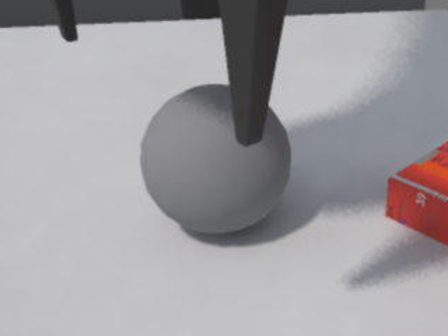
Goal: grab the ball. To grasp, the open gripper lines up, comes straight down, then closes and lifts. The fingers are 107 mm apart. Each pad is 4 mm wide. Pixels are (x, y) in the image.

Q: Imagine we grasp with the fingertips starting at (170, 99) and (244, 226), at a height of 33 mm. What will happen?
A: It's held firmly, and lifts cleanly.
